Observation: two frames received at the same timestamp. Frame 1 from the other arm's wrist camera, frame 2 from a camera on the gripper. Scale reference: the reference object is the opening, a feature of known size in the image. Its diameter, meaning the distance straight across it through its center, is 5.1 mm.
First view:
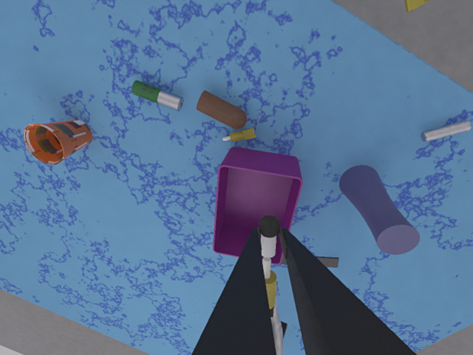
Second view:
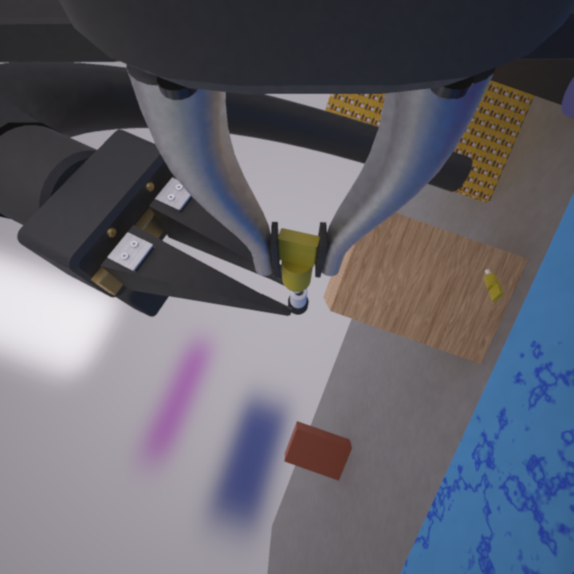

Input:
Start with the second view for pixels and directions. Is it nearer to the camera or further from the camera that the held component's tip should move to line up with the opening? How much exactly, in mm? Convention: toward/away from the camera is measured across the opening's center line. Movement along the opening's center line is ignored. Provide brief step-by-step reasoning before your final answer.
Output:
The second view: tip at (296, 288), opening at (298, 291)
The first view: tip at (266, 258), opening at (267, 253)
Let g be the gap along the axis, d the offset away from the second view's camera, and s the offset to the right in the second view
s ≈ -1.5 mm
In the second view it looks 1.1 mm out along the axis: 0.37 g + 0.93 d + 0.01 s = 1.1
In the first view it looks 3.2 mm out along the axis: 0.8 g + 0.14 d - 0.58 s = 3.2
Solving: g = 2.9 mm, d = 0.0 mm
So: 0.0 mm
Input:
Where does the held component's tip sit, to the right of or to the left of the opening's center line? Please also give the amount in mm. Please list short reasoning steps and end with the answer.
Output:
Tip at (296, 288), opening at (298, 291)
Gap along the axis ≈ 2.9 mm
Pushed straight in, it lands at (296, 291)
Its miss has a component of 2.9 px to the left
Scale that way ≈ 1.93 px/mm
Offset = 2.9 / 1.93 = 1.5 mm
So: left, 1.5 mm
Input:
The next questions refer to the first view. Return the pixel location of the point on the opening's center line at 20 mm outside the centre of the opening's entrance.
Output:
(266, 279)
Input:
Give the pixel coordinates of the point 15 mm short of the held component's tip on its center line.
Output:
(265, 278)
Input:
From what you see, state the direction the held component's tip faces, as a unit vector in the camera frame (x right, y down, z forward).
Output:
[0.01, -0.95, -0.32]
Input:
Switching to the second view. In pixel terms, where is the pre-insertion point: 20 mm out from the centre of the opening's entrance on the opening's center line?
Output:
(300, 275)
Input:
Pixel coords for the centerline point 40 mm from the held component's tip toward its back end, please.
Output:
(298, 250)
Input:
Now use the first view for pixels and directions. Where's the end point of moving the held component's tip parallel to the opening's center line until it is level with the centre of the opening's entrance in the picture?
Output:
(267, 254)
